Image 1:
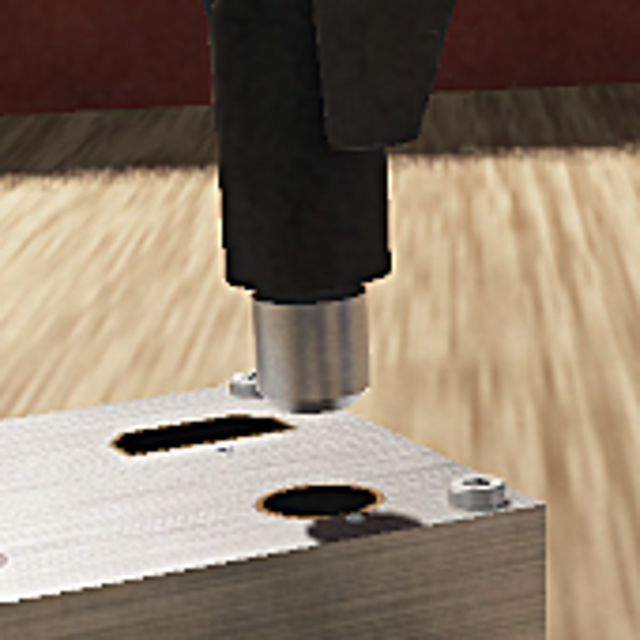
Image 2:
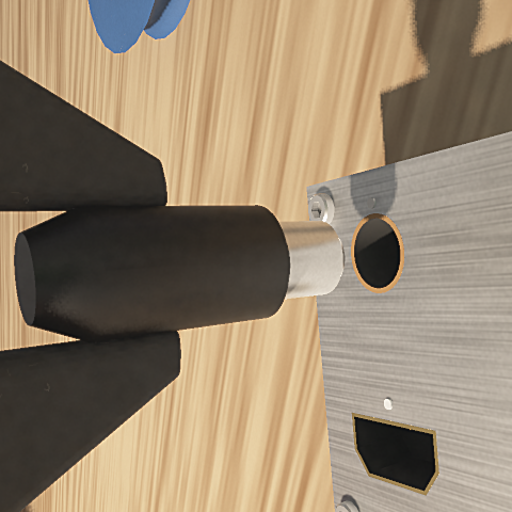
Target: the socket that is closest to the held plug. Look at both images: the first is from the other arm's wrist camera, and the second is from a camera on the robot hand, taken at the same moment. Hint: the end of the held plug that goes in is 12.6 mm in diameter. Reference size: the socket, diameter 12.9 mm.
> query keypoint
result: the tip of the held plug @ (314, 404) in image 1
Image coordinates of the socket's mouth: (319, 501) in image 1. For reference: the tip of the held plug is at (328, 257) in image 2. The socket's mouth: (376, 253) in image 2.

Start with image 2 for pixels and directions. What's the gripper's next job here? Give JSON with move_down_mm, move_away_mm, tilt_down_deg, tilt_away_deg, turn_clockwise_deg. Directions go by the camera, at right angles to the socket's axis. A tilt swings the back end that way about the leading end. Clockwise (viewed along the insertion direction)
{"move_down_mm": 0.0, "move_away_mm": 0.0, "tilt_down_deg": 0, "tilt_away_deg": 0, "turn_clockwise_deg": 0}

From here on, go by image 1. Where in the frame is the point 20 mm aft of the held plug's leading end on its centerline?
(305, 217)

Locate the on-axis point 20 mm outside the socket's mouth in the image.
(310, 320)

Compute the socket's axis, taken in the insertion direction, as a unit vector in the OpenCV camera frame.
[0.06, 0.90, 0.43]

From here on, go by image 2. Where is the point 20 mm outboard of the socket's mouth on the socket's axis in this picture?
(284, 260)

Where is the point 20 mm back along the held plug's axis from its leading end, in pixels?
(223, 264)

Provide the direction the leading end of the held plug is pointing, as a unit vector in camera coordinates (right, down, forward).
[0.78, -0.09, 0.62]

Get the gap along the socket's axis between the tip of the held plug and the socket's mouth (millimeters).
10.9 mm

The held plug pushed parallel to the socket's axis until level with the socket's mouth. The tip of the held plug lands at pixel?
(376, 253)

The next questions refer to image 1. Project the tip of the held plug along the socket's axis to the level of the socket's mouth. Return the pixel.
(319, 501)
